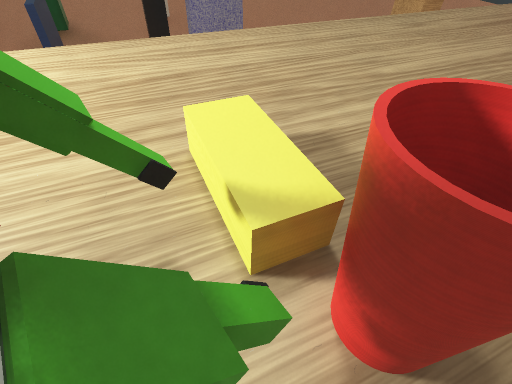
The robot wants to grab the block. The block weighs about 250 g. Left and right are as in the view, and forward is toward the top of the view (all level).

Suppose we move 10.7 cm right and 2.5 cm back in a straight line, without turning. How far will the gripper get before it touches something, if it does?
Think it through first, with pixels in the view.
Path of the gripper's tip: [206, 228] to [489, 286]
Height above the table: 5.1 cm to 5.1 cm
After 4.2 cm, a finger hits the cup at [389, 310].
Answer: About 4.2 cm
